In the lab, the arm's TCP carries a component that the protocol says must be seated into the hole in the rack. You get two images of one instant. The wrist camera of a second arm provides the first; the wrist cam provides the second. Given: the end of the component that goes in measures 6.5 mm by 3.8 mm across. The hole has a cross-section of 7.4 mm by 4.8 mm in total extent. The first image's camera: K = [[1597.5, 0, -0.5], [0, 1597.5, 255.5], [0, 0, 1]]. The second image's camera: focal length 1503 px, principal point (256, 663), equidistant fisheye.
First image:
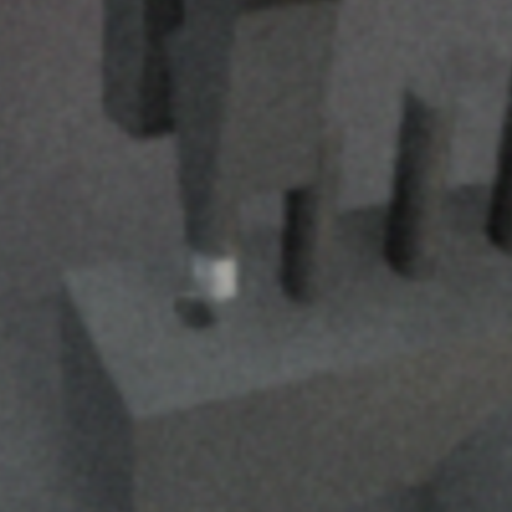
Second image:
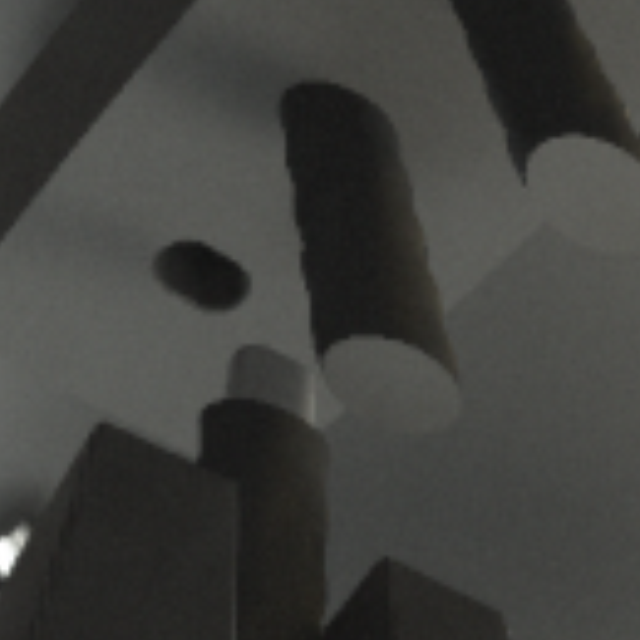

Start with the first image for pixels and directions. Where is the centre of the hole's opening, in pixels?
(195, 311)

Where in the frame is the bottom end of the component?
(216, 286)

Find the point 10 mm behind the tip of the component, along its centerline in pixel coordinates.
(210, 223)

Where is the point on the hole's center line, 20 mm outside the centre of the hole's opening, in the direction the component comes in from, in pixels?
(198, 192)

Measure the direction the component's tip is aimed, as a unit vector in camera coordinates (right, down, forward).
[0.15, 0.81, 0.56]

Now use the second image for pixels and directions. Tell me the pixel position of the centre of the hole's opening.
(201, 276)

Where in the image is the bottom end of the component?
(270, 371)

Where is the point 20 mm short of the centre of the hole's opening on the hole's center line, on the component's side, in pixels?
(212, 456)

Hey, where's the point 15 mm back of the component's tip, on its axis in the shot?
(259, 520)

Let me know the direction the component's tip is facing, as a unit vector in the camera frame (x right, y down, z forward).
[0.05, -0.77, 0.63]

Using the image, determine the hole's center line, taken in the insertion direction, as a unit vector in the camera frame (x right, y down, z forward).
[-0.06, -0.77, 0.64]

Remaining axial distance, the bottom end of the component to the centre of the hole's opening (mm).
8.3 mm

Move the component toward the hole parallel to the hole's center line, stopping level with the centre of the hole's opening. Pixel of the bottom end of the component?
(263, 303)

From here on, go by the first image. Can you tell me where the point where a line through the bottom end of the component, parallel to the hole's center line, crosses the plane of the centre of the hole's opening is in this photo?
(214, 333)

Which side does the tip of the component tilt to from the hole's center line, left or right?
Right

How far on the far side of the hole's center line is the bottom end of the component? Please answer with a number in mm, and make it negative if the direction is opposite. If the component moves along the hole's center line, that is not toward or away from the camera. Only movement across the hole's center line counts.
-4.6

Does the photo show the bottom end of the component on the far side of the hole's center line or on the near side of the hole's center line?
Near side

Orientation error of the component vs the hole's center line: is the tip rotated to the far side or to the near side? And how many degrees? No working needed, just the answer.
3° to the near side

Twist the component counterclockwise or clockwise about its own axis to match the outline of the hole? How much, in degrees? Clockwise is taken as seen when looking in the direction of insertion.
8° clockwise

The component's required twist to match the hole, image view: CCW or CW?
CW

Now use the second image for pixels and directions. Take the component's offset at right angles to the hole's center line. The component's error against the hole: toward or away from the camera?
Away
